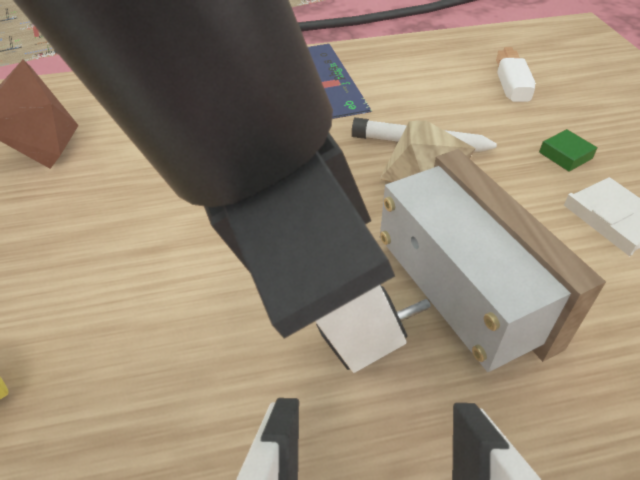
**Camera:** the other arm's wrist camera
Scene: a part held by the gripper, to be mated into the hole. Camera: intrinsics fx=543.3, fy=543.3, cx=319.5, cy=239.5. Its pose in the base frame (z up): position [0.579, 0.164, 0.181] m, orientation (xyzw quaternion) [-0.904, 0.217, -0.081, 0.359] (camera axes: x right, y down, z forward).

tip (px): [427, 304]
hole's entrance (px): [414, 242]
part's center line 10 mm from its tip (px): [405, 313]
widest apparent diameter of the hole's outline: 14 px
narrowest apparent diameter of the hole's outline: 6 px
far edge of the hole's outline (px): [412, 244]
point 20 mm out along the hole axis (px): [369, 260]
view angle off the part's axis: 65°
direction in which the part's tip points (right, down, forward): [0.89, -0.33, 0.30]
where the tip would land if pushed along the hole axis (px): [434, 300]
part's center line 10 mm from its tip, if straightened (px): [405, 313]
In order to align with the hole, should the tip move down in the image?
no
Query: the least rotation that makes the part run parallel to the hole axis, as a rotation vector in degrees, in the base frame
[0, 0, 0]
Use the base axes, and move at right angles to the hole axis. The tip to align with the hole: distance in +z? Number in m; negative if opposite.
0.0164
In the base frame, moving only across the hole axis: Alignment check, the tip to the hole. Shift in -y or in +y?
+y
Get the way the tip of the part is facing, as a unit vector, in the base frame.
[1.00, 0.00, 0.00]
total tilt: 0°
